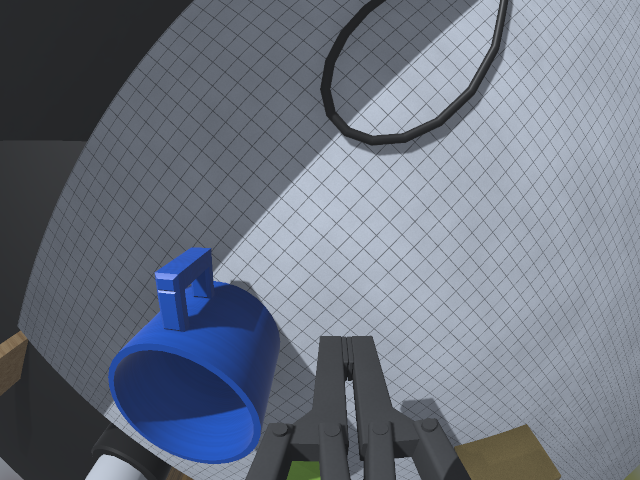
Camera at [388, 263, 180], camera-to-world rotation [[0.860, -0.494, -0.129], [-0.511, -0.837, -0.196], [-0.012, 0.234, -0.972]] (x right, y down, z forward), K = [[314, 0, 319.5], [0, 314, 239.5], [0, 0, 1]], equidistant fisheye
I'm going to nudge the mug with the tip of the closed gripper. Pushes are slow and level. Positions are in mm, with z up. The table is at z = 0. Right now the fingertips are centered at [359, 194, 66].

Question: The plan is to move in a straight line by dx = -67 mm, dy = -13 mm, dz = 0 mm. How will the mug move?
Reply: It slides, and turns clockwise by about 25° (seen from above).
